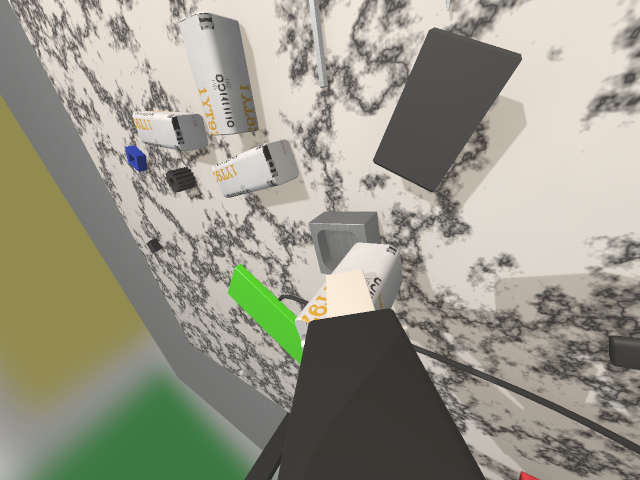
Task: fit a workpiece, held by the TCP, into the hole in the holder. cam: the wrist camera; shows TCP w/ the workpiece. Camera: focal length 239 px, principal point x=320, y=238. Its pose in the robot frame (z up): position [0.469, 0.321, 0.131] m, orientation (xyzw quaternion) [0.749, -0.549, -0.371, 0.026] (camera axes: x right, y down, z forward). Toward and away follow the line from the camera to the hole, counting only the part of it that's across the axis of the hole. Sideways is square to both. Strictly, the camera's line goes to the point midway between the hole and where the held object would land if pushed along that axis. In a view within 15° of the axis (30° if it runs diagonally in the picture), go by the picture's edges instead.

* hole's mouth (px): x=339, y=252
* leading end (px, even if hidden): x=377, y=263
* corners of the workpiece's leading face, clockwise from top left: x=353, y=242, x=398, y=245, x=402, y=284, x=360, y=278
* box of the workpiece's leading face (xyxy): [353, 242, 402, 284]
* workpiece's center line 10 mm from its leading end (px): x=371, y=273
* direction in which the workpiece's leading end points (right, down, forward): [0.50, -0.48, 0.72]
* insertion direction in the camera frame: [0.53, -0.45, 0.72]
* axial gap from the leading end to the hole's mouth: 8 mm
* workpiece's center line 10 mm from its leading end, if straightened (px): x=371, y=272
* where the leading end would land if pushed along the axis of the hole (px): x=381, y=257
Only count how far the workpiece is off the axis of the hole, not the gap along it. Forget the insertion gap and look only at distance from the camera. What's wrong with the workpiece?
Too close to the camera.
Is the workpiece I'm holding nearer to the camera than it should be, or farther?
It's nearer than it should be.
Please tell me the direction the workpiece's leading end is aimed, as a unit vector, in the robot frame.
[0.03, 0.03, -1.00]
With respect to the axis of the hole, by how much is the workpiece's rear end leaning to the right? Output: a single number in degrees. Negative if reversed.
2
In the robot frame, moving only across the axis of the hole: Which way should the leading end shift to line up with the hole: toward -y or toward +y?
+y
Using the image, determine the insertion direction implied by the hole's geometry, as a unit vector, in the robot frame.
[0.00, 0.00, -1.00]
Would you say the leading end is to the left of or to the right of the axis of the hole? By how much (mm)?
23 mm right
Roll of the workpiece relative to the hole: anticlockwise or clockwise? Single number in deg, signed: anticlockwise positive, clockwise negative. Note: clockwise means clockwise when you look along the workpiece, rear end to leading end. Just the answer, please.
0
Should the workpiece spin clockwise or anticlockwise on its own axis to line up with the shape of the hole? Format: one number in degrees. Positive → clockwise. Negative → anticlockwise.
0
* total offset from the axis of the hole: 30 mm
